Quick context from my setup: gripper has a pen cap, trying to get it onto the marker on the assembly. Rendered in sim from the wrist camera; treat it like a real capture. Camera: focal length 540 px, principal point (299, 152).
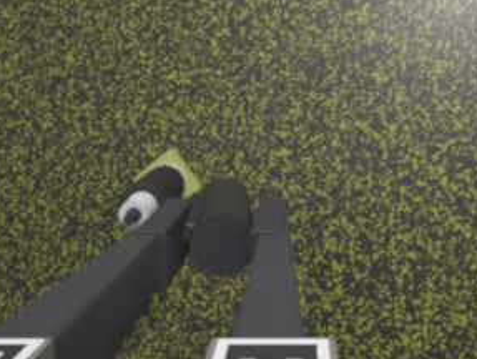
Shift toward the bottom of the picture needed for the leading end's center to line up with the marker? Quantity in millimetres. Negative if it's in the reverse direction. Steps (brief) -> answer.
Leading end at (225, 201), marker at (127, 220)
Gap along the axis ≈ 11.2 mm
Pushed straight on, it lands at (228, 194)
Its miss has a component of 25.9 px toward the top of the picture
Scale that way ≈ 2.56 px/mm
Offset = 25.9 / 2.56 = 10.1 mm
Final answer: 10.1

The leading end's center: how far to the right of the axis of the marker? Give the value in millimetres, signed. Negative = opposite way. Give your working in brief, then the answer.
Leading end at (225, 201), marker at (127, 220)
Gap along the axis ≈ 11.2 mm
Pushed straight on, it lands at (228, 194)
Its miss has a component of 101.8 px to the right
Scale that way ≈ 2.65 px/mm
Offset = 101.8 / 2.65 = 38.4 mm
Final answer: 38.4

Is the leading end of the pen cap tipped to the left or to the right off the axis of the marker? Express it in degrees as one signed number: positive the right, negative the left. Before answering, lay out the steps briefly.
Leading end at (225, 201)
50 mm back along its center line: (223, 243)
If it were straight, that would be at (207, 244)
The difference has a component of 15.7 px to the right
At about 3.74 px/mm, that's 15.7 / 3.74 = 4.2 mm
Its tail end leans asin(4.2 / 50) = 5° that way, so its leading end points to the left
Final answer: -5

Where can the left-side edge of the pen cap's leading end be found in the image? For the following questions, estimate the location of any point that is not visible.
(201, 201)

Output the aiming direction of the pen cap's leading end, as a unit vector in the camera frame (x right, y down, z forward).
[-0.12, -0.14, 0.98]

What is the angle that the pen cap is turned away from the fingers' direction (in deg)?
7

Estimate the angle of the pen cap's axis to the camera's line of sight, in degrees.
13

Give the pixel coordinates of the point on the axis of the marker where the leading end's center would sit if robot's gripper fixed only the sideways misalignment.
(119, 229)
